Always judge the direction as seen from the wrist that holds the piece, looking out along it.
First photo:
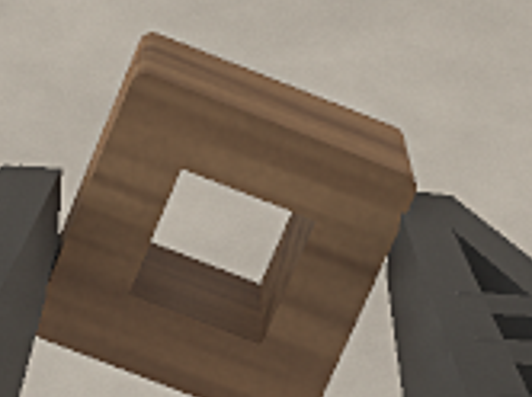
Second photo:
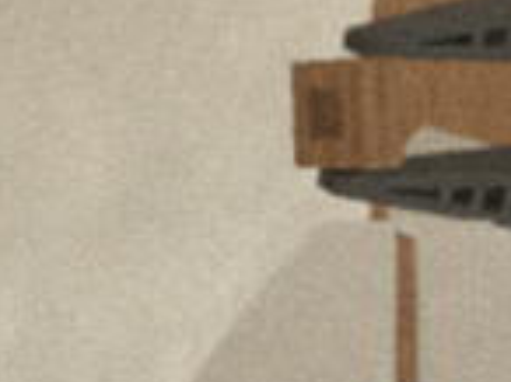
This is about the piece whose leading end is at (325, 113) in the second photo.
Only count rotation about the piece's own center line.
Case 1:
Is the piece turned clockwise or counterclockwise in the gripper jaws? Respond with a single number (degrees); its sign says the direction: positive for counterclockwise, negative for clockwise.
-19

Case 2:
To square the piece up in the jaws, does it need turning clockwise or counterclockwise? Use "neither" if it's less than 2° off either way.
counterclockwise
